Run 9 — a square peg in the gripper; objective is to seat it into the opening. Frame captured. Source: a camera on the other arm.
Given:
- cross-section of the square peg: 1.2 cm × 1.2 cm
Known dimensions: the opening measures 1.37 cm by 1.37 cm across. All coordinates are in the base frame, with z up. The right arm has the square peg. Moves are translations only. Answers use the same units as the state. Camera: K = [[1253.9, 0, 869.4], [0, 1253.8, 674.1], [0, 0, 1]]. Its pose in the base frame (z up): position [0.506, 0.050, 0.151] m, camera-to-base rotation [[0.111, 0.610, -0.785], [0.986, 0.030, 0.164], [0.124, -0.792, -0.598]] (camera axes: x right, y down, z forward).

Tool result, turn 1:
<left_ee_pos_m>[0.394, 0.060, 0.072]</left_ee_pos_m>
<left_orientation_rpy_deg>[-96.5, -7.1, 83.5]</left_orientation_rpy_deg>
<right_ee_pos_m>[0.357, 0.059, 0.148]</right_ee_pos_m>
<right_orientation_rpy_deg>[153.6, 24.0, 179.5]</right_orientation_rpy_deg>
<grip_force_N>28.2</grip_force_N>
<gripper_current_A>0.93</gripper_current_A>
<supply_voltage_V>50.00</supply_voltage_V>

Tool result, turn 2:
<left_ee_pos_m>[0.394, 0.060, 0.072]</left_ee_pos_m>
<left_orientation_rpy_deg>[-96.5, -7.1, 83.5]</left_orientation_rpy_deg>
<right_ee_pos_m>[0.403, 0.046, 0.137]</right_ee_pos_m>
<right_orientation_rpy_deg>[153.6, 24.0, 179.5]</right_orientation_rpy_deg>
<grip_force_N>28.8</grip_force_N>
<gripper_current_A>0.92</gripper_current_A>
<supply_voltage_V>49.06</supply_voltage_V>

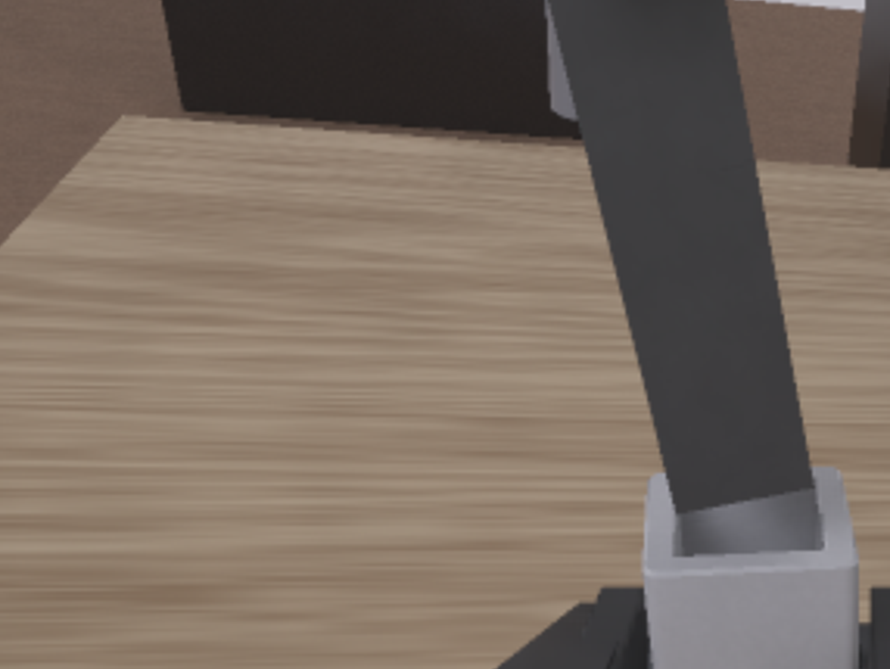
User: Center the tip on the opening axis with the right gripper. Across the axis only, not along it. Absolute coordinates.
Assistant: [0.398, 0.046, 0.137]
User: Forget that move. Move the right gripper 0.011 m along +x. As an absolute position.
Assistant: [0.414, 0.046, 0.137]
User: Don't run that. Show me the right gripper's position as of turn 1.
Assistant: [0.357, 0.059, 0.148]
